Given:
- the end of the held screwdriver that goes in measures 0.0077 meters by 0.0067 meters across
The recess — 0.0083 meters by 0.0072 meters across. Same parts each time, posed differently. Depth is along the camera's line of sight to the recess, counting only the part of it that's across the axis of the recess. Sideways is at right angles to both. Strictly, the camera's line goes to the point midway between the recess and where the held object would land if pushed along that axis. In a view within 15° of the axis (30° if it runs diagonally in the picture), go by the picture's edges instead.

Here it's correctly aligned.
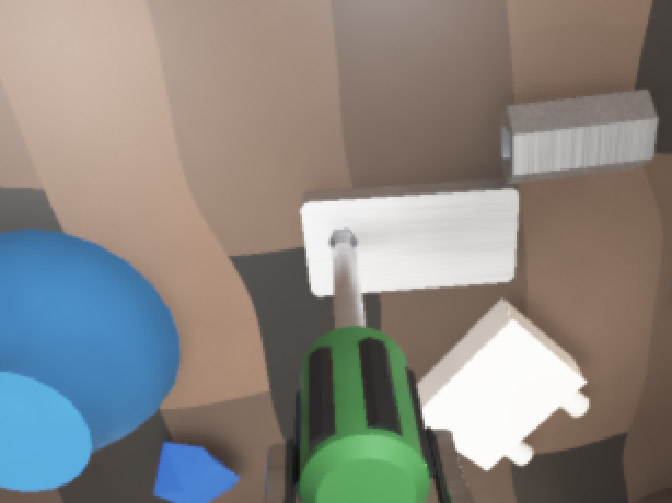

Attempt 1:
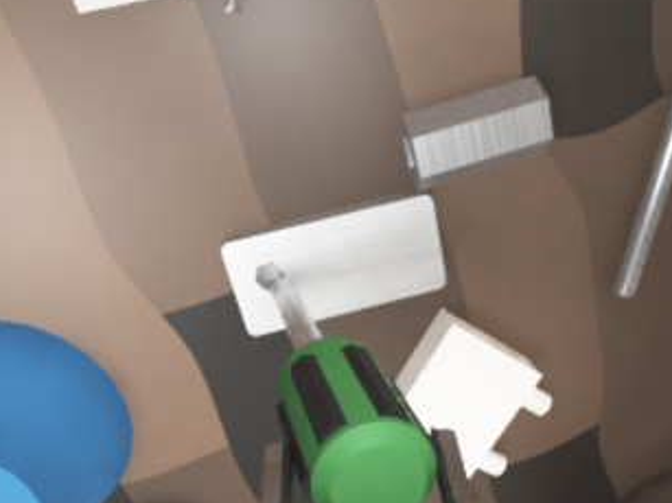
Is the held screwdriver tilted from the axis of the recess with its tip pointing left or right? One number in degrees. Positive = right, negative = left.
-5

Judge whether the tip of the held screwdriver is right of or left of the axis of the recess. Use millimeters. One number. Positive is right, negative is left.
3.4

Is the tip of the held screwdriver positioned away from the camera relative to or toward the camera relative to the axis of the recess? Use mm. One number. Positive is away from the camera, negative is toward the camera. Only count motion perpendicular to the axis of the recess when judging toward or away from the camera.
2.3

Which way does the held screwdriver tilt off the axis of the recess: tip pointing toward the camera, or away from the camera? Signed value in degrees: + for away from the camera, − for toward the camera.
-2

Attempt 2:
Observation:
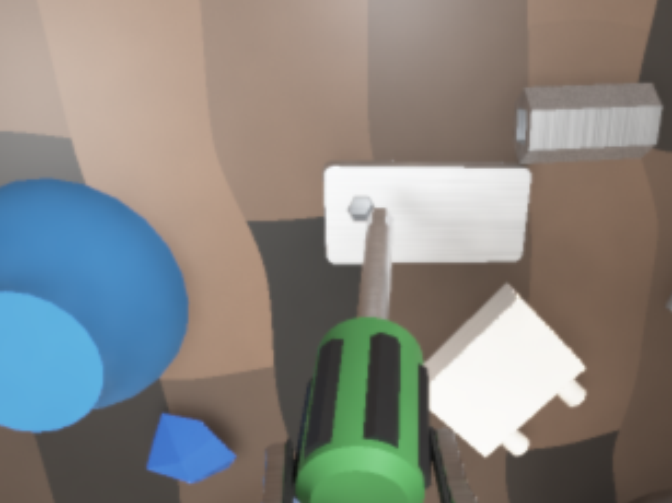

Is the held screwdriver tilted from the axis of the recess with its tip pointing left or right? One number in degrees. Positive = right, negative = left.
9

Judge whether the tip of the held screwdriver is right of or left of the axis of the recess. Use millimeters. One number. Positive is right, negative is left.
3.5

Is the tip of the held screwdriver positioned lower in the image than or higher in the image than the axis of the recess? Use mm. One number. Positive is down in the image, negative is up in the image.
-2.7

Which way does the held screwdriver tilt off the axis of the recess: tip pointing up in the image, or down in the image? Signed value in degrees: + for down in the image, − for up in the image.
-13

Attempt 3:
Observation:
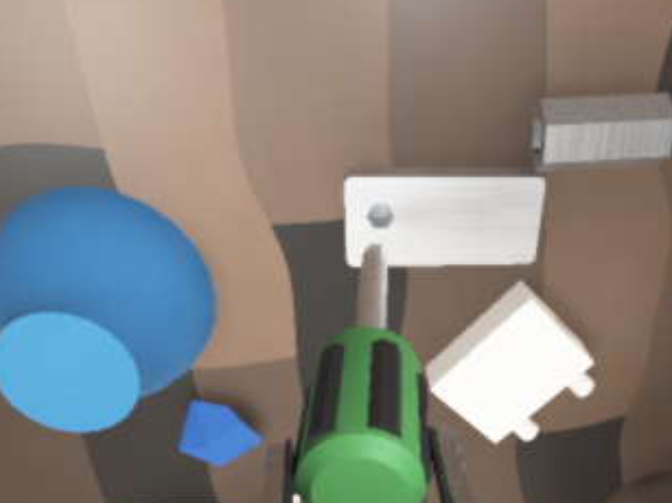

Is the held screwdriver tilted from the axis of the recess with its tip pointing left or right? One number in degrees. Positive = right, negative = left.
5

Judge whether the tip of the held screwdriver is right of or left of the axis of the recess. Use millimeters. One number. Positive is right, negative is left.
-3.8

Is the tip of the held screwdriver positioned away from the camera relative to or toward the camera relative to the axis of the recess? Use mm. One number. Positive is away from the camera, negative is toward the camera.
0.4

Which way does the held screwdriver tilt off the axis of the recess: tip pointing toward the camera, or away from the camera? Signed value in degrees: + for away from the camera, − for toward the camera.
1

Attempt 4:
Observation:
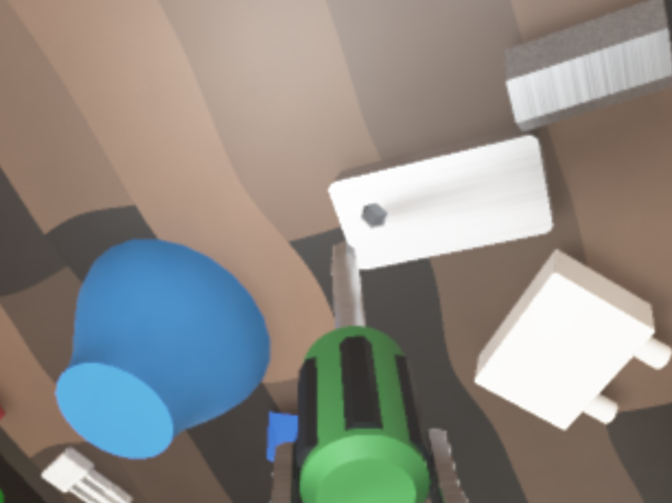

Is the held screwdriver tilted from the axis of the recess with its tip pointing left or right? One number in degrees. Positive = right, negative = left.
-12

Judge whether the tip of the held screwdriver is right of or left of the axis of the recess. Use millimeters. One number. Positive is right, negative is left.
-3.1

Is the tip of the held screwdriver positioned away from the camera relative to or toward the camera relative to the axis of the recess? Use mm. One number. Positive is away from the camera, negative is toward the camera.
3.6

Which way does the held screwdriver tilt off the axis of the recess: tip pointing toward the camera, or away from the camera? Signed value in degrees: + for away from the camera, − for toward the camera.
11
